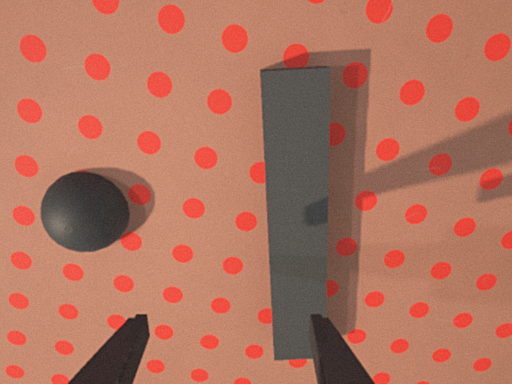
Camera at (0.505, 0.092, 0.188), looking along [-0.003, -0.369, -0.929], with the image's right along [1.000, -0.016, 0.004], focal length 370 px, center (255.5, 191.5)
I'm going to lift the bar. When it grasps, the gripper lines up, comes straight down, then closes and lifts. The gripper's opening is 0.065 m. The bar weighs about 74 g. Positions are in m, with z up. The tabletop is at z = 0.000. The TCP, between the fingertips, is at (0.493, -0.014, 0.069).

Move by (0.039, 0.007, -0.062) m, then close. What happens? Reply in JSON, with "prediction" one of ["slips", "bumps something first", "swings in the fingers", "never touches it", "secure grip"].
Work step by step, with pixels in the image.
Open fingertips: (248, 234) and (365, 234)
Their height above the table: 0.007 m
Way in: clear.
The fingers overlap it by 0.009 m from their tips.
Width at the pads: 0.031 m
Once gripped, the pads press on it head-on.
Weight: about 74 g
Center of mass: (296, 230), 0.003 m horizontally from the middle of where it's gripped
The pads can hold that.
Answer: {"prediction": "secure grip"}

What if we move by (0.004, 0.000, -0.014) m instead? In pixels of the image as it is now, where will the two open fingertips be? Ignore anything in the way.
(166, 301) and (313, 301)

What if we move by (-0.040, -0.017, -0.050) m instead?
(104, 287) and (222, 287)
